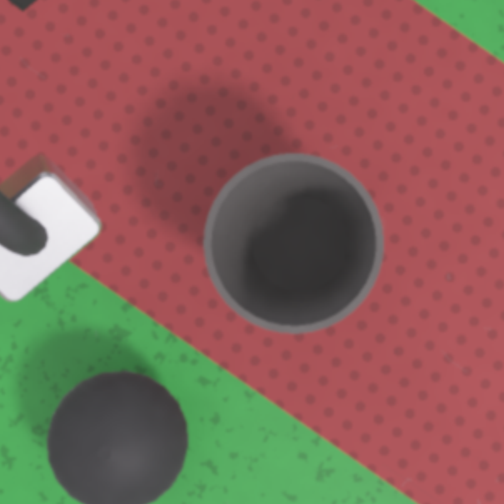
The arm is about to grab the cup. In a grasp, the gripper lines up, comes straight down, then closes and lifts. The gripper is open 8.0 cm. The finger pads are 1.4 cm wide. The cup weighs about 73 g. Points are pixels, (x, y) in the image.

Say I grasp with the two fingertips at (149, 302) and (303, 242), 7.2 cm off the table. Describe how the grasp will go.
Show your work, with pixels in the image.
Way in: clear.
The fingers overlap it by 2.1 cm from their tips.
Width at the pads: 0.6 cm
Once gripped, the pads press on it about 15° from head-on.
Weight: about 73 g
Center of mass: (297, 243), 3.9 cm horizontally from the middle of where it's gripped
The pads can hold that.
Answer: It's held firmly, and lifts cleanly.
